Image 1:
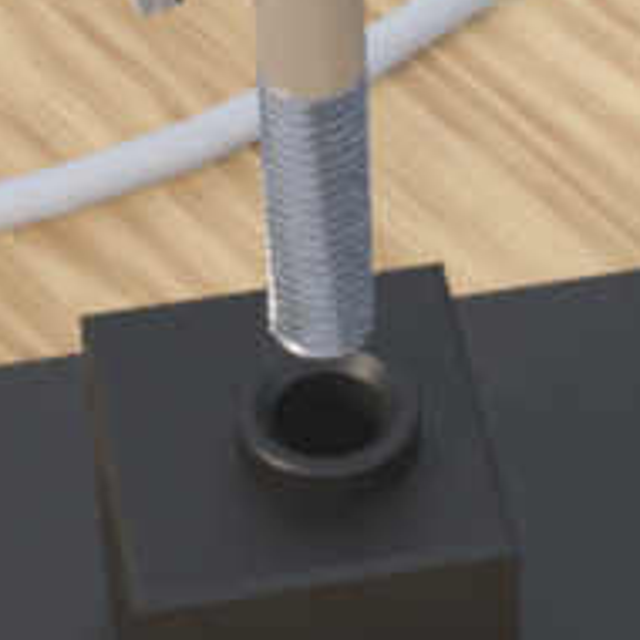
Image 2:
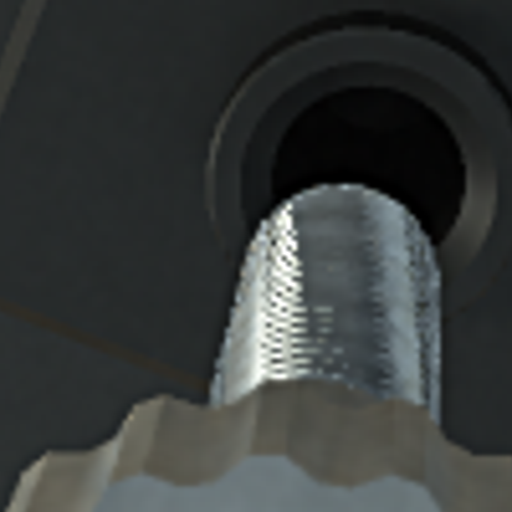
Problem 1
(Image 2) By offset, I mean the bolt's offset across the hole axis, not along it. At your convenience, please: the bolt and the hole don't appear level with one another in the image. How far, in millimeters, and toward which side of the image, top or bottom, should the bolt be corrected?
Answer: Toward the top, 1.6 mm
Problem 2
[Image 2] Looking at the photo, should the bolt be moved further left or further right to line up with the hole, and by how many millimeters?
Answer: Further right, 1.2 mm
